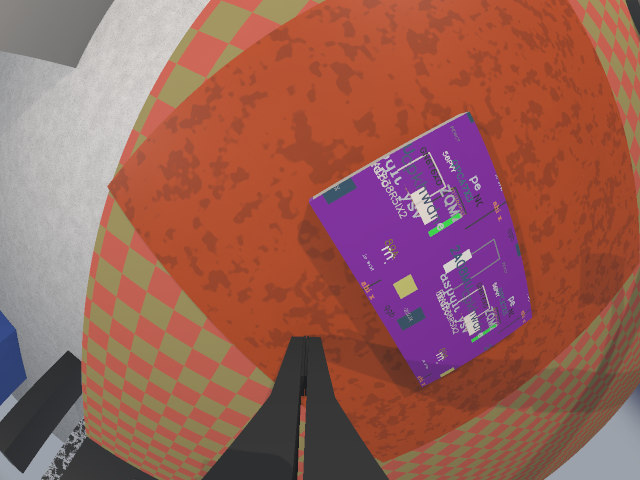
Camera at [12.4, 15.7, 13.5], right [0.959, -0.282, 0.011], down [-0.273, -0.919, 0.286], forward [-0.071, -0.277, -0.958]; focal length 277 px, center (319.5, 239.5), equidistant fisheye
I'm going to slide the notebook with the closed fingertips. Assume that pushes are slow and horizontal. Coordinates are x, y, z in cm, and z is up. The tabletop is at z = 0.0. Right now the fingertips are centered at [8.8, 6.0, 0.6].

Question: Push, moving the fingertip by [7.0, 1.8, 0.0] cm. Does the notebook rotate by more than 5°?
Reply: No.

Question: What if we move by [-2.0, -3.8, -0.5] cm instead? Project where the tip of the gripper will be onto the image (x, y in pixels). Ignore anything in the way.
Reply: [295, 388]
